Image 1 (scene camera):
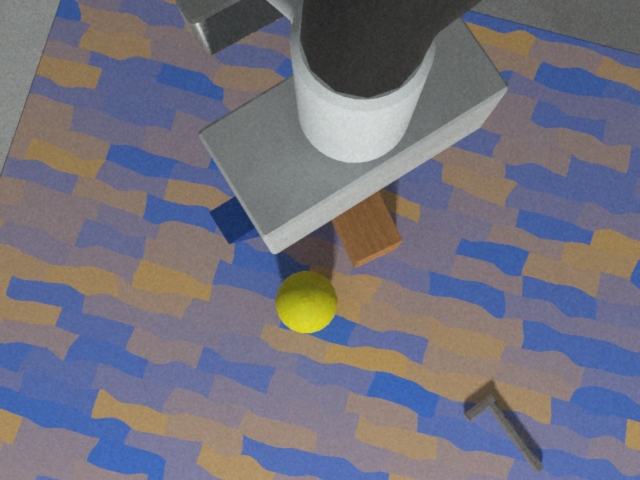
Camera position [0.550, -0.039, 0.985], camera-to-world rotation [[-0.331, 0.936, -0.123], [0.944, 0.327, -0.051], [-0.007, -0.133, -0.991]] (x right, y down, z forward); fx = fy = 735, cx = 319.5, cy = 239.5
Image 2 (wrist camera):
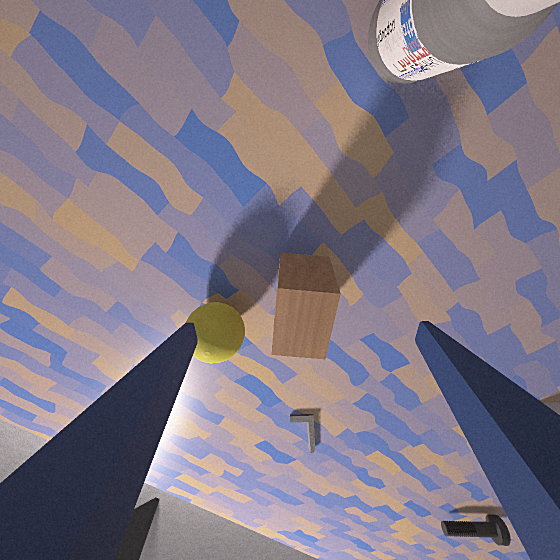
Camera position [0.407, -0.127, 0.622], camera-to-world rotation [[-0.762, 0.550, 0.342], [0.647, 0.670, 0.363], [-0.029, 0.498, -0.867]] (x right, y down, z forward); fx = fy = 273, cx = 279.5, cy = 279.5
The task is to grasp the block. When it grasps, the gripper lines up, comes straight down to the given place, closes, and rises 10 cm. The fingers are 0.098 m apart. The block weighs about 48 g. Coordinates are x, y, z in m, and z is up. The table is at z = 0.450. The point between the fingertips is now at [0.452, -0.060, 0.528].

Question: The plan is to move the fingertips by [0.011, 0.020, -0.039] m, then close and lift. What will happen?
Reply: It's held firmly, and lifts cleanly.

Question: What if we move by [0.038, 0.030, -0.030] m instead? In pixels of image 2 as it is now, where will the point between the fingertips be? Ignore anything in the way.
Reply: [283, 357]

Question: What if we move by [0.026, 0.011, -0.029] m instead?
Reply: [278, 330]

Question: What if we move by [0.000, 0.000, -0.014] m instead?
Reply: [303, 311]

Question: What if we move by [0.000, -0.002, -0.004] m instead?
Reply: [301, 322]

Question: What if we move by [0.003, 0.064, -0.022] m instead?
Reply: [363, 373]

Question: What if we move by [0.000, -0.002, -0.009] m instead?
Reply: [300, 315]

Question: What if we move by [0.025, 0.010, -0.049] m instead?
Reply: [278, 308]

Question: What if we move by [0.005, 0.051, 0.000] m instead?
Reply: [358, 394]
